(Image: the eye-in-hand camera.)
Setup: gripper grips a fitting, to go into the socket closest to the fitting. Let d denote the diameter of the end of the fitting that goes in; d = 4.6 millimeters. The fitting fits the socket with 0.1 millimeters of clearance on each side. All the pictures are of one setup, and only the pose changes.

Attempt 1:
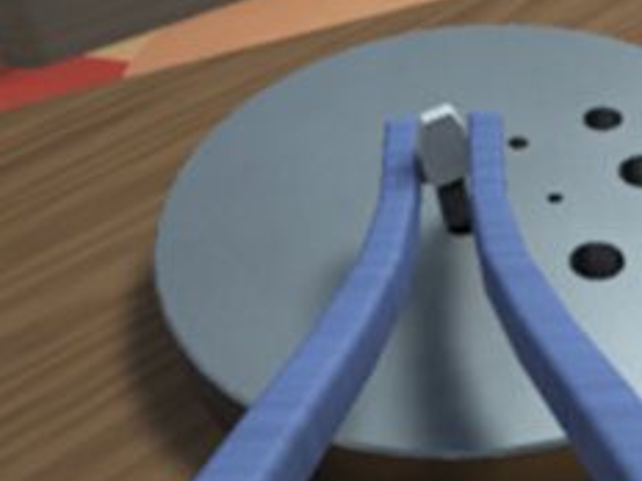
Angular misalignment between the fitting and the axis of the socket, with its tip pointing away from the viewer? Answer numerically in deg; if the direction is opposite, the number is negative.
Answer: 25.7
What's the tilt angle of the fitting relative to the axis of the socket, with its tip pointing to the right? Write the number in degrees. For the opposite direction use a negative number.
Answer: 2.0
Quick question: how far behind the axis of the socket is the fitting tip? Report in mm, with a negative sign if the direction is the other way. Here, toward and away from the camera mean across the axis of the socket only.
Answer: 1.8
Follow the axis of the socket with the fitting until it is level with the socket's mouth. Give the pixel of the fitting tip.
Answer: x=456, y=218
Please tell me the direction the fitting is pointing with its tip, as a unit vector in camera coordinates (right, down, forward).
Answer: [0.07, 0.39, 0.92]

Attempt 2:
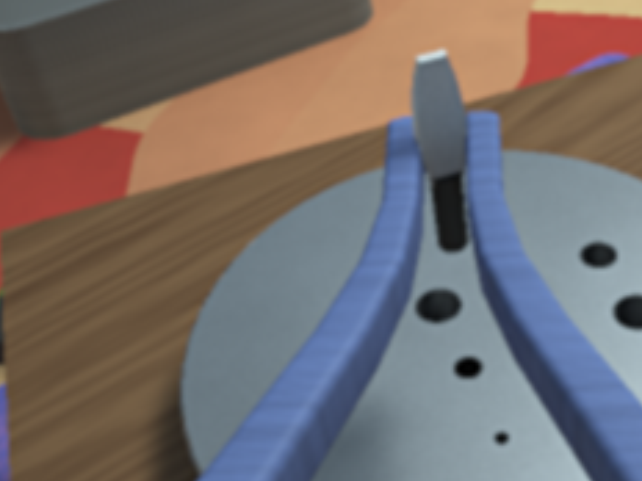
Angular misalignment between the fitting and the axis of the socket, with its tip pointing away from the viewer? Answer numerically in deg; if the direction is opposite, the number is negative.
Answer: 0.0
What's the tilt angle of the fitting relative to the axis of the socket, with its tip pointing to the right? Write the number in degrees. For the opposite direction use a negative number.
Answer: 0.0
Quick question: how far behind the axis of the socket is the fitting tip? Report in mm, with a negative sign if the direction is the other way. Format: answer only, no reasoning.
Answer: 0.0
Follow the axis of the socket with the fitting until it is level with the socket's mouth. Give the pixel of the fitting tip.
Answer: x=468, y=367
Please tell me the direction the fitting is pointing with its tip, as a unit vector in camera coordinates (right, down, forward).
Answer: [0.08, 0.75, 0.65]
